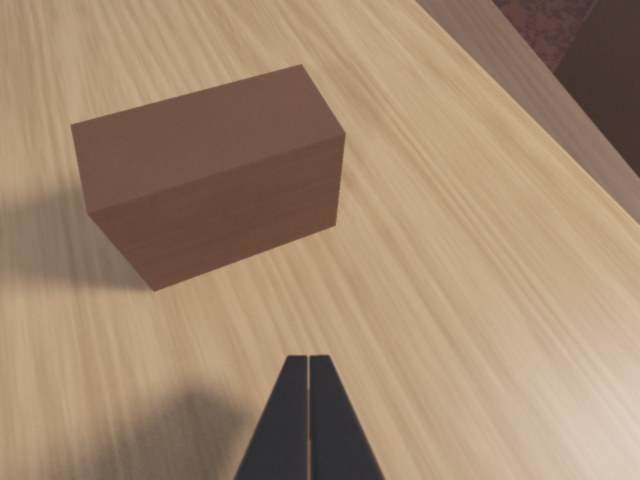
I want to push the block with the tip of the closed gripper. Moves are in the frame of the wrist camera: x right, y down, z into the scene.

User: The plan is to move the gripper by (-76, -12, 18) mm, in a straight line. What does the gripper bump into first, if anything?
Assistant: Nothing
